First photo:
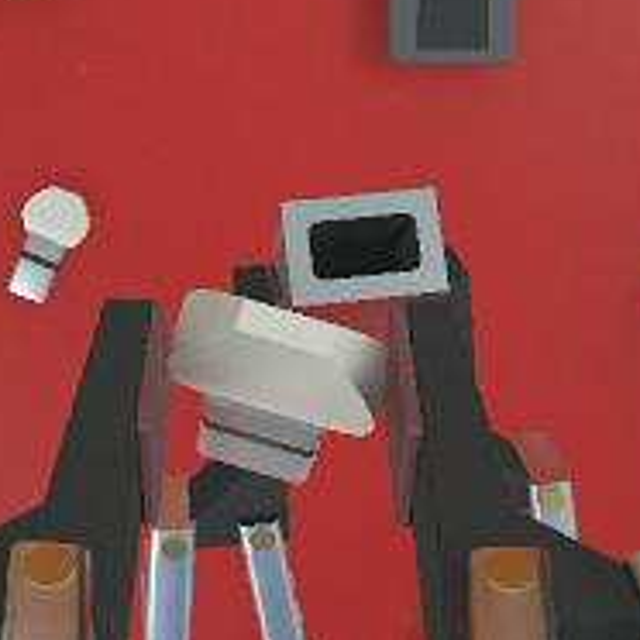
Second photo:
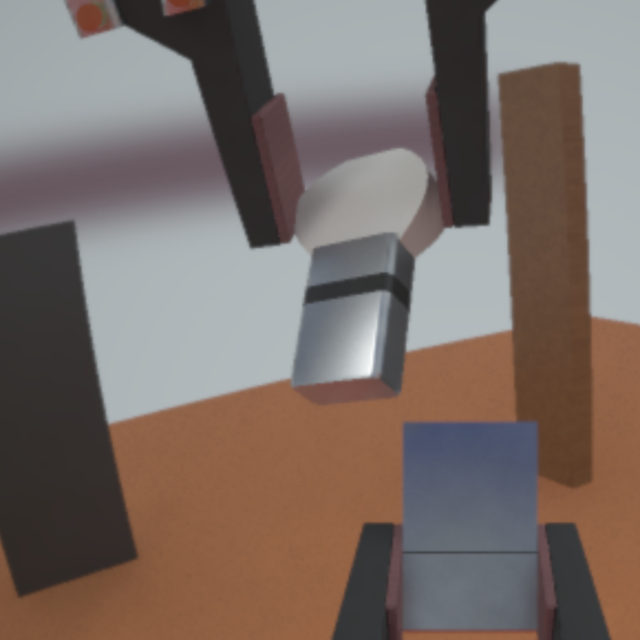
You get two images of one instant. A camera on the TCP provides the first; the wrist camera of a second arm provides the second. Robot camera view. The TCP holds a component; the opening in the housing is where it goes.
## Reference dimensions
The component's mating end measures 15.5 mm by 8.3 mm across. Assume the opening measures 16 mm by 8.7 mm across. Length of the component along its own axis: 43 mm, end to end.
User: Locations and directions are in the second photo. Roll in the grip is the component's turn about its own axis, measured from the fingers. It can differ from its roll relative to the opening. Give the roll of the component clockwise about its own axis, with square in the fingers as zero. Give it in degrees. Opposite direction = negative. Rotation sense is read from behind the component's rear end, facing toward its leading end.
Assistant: +15.6
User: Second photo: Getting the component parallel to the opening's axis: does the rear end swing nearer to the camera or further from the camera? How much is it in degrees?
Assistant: nearer, 12.4°
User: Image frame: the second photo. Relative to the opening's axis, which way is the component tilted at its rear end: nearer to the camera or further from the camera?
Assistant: further
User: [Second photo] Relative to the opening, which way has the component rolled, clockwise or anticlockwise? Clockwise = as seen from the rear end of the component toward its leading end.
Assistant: clockwise
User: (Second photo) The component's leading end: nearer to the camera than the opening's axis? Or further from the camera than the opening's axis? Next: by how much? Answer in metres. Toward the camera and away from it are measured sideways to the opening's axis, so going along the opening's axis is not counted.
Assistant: nearer, 0.0253 m
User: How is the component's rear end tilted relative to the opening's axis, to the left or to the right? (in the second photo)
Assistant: right
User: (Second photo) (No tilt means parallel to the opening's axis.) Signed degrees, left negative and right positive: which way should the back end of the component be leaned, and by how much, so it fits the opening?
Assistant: -4.8°
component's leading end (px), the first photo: [257, 443]
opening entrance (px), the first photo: [364, 246]
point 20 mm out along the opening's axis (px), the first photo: [382, 211]
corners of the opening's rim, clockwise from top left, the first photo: [306, 222], [415, 211], [423, 270], [313, 281]
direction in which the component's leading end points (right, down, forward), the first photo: [-0.07, 0.45, 0.89]
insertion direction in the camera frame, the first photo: [-0.02, 0.24, 0.97]
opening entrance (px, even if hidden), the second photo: [469, 427]
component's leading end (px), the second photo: [344, 391]
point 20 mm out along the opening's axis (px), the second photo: [469, 317]
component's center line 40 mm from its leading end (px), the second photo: [376, 172]
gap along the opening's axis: 0.0021 m
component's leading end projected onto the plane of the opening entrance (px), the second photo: [344, 406]
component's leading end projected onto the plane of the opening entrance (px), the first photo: [257, 444]
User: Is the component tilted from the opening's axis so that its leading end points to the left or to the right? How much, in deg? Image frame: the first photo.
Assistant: left, 2.6°
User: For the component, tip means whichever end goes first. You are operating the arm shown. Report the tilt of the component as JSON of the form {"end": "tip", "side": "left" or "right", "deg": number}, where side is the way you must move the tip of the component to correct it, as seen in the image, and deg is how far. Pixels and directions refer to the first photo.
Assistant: {"end": "tip", "side": "right", "deg": 2.6}
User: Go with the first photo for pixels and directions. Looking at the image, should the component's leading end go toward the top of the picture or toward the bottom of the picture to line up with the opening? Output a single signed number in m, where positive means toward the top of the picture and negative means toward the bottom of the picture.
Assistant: +0.0283
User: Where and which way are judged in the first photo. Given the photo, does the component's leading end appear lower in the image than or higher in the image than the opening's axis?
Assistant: lower
